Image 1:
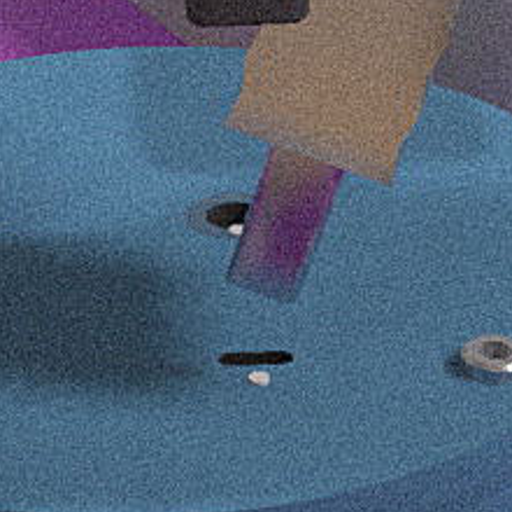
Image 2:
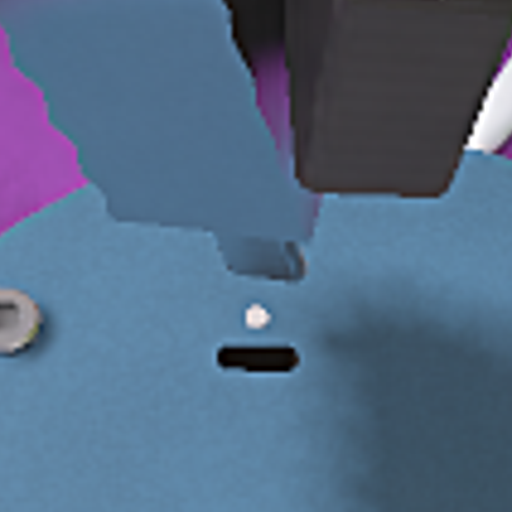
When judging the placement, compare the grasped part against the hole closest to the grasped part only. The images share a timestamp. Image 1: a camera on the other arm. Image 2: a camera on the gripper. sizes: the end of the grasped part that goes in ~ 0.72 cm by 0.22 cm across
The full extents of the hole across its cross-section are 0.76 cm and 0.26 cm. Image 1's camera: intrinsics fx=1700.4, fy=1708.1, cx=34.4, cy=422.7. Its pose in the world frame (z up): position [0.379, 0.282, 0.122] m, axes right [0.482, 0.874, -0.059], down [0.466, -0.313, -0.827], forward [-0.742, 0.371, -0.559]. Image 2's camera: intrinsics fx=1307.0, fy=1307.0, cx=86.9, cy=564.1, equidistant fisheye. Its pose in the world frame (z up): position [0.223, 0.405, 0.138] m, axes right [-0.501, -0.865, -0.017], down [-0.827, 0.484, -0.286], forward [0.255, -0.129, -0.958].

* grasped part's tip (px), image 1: [260, 289]
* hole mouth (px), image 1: [255, 358]
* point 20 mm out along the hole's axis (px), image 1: [258, 176]
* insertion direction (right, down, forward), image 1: [0.06, 0.83, 0.56]
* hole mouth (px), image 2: [257, 358]
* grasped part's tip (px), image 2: [267, 267]
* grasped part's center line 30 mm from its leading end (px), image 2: [178, 58]
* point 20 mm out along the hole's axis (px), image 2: [284, 246]
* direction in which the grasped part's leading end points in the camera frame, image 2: [0.31, 0.26, 0.91]
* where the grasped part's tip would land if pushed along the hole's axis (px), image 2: [255, 321]
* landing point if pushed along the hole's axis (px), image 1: [259, 378]
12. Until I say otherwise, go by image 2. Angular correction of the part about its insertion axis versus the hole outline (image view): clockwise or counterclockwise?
counterclockwise
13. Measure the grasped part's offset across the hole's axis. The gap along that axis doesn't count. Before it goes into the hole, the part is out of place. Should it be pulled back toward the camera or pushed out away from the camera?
Pulled back
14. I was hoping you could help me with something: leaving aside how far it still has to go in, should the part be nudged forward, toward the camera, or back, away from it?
forward
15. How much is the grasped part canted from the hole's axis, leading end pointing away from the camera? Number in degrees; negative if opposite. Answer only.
5
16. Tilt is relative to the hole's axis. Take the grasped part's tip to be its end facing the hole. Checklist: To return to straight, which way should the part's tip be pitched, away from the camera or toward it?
The tip should be pitched 5° toward the camera.
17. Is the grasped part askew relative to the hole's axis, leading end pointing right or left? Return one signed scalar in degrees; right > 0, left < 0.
16
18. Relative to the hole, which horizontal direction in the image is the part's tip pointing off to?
Right
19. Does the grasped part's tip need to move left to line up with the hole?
no
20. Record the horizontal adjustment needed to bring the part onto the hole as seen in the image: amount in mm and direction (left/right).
0.9 mm right
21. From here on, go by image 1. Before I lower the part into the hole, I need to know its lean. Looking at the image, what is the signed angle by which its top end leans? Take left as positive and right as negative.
-17°
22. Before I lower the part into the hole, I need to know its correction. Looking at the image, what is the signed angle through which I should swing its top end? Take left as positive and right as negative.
17°
